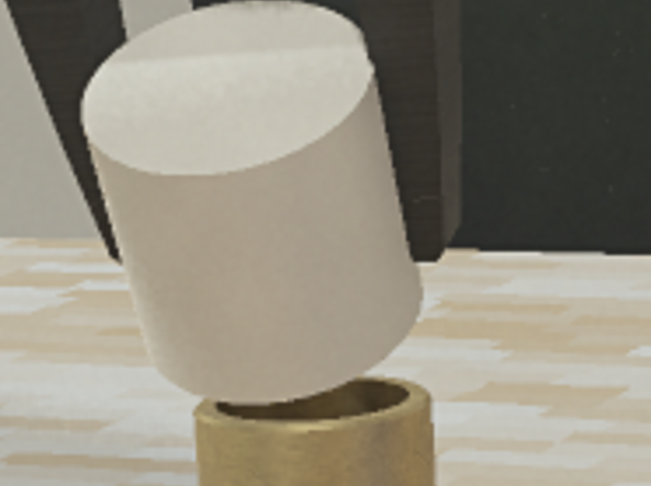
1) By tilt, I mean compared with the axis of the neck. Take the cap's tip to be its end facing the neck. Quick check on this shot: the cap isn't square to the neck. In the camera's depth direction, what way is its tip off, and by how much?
Away from the camera, 26°

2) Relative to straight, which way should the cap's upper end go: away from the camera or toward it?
Its upper end should go away from the camera.

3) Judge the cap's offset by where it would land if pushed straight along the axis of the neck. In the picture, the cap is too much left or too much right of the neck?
Too much left

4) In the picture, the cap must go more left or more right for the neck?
More right

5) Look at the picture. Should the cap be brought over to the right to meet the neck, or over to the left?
right

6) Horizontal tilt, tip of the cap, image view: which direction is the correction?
Left
